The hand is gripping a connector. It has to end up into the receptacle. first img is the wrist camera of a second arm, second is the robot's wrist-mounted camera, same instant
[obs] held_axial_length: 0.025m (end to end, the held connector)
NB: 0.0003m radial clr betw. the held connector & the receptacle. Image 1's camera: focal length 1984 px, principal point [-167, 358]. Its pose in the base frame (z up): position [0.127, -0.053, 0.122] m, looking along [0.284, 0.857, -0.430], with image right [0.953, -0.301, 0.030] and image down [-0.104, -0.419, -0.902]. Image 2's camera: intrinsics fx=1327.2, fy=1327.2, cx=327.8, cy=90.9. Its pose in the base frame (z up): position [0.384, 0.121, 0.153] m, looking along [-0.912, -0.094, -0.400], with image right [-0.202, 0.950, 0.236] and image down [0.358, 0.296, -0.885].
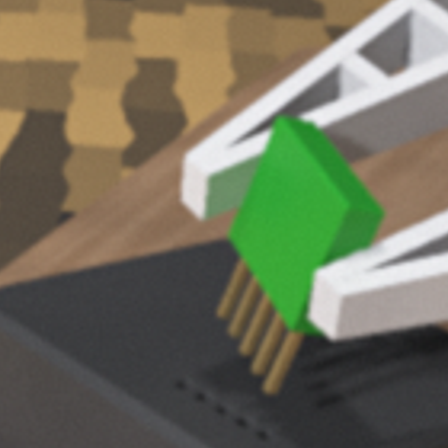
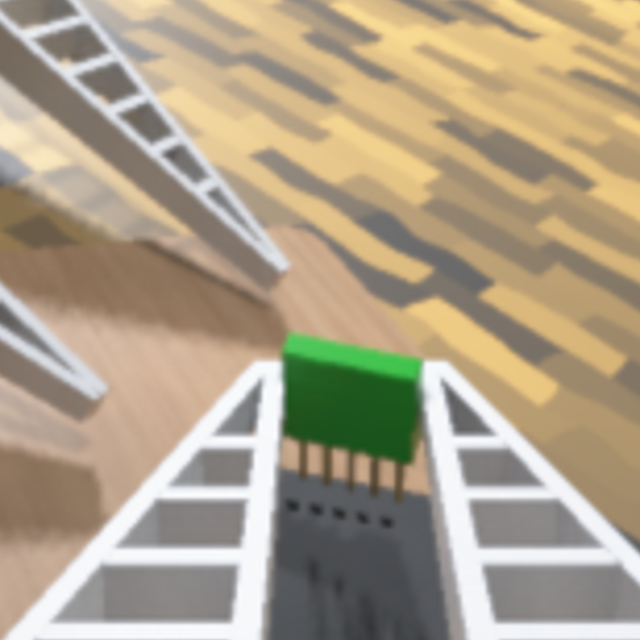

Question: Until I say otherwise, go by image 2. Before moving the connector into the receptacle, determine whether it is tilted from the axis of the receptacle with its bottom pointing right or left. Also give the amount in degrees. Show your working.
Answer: Bottom at [350, 488]
20 mm back along its center line: [351, 382]
If it were straight, that would be at [386, 375]
The difference has a component of 30.6 px left
At about 7.49 px/mm, that's 30.6 / 7.49 = 4.1 mm
Its top leans asin(4.1 / 20) = 12° that way, so its bottom points right
Final answer: right, 12°
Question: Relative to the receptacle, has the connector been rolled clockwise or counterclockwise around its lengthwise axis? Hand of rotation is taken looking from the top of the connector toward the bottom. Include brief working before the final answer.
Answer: Across its bottom, its midline runs from [299, 476] to [402, 500]
Matched to the receptacle, that would run from [297, 488] to [404, 488]
So it's rolled about 17° clockwise
Final answer: clockwise
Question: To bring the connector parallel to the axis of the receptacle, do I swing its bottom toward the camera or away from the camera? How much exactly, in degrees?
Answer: toward, 10°
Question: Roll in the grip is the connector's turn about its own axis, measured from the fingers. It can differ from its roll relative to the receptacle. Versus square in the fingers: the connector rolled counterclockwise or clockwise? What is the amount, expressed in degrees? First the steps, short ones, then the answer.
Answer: Across its bottom, its midline runs from [299, 476] to [402, 500]
Square in the fingers, that would run from [297, 488] to [404, 488]
So it's rolled about 17° clockwise
Final answer: clockwise, 17°
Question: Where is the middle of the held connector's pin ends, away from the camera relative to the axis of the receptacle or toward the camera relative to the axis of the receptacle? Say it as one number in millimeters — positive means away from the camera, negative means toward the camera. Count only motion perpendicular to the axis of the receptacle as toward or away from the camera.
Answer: -2.0
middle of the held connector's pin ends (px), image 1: [245, 352]
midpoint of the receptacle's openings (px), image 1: [223, 408]
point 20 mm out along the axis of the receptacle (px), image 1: [245, 243]
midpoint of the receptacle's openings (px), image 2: [340, 513]
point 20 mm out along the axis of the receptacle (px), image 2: [374, 404]
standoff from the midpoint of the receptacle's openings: 6.5 mm
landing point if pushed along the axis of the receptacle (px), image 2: [339, 523]
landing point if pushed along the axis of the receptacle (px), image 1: [238, 405]
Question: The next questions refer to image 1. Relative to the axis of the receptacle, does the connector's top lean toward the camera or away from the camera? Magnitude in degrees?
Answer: toward, 6°
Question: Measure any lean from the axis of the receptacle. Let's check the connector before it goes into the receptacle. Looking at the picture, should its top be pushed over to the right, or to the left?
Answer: Left
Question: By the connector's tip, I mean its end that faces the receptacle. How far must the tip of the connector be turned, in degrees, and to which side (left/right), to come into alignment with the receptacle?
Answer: 14 degrees, right
